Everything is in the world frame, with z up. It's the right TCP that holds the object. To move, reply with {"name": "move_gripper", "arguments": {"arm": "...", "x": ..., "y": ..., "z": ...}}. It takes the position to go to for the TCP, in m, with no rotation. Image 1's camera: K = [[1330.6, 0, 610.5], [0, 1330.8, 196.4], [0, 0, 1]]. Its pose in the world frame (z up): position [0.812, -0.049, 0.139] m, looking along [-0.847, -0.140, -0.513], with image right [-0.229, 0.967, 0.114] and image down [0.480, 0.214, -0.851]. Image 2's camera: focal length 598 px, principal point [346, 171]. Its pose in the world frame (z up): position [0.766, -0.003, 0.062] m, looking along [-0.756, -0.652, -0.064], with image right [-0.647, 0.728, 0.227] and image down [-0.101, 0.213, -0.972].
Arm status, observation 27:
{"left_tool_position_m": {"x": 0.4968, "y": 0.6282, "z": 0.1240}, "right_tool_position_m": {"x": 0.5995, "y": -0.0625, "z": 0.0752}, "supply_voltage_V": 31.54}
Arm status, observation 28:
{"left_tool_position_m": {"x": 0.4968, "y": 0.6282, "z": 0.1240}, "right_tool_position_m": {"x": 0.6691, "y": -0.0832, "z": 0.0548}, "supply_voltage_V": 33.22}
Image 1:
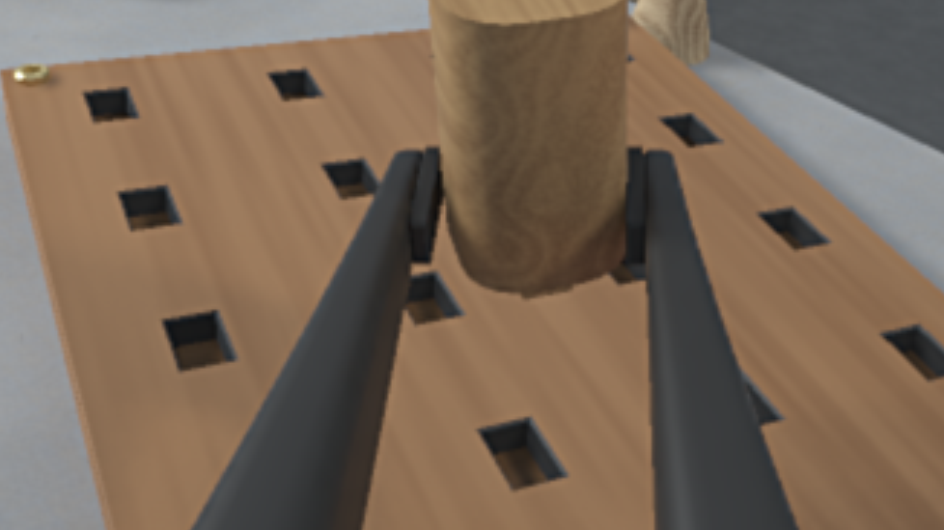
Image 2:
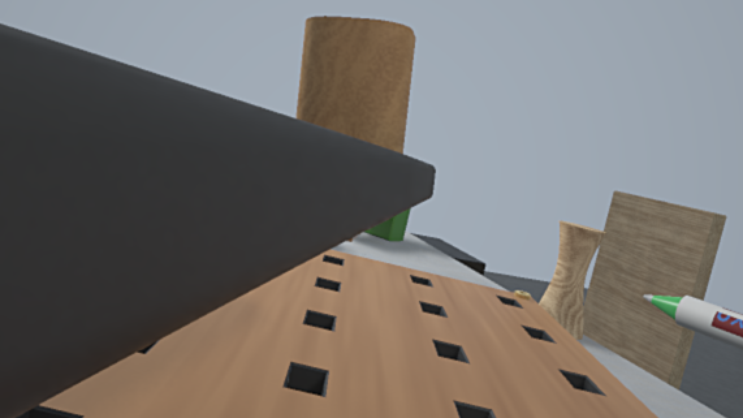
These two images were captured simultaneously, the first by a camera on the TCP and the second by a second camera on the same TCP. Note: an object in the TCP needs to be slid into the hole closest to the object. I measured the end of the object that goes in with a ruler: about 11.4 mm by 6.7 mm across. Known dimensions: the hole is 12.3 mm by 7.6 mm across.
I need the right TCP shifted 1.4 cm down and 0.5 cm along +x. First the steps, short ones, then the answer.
Now at {"x": 0.6691, "y": -0.0832, "z": 0.0548}
Move by {"x": 0.0050, "y": 0.0000, "z": -0.0140}
x: 0.6691 + 0.0050 = 0.6741
y: -0.0832 + 0.0000 = -0.0832
z: 0.0548 - 0.0140 = 0.0408
So: {"name": "move_gripper", "arguments": {"arm": "right", "x": 0.6741, "y": -0.0832, "z": 0.0408}}
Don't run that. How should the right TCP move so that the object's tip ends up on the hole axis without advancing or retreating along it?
{"name": "move_gripper", "arguments": {"arm": "right", "x": 0.6703, "y": -0.0823, "z": 0.0548}}
